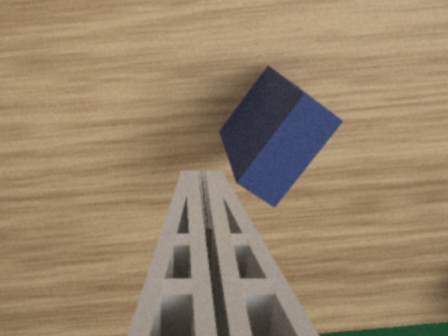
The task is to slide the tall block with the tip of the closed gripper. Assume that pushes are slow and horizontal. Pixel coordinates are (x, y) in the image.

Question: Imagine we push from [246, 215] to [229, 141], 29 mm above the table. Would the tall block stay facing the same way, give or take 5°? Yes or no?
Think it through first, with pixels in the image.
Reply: In the image, it goes mostly up.
The center of mass is at [270, 127]. Projected to the push's height, it's at [265, 120].
The push's line passes left of the center of mass.
Pushing up, left of the center of mass, turns it clockwise.
Answer: No
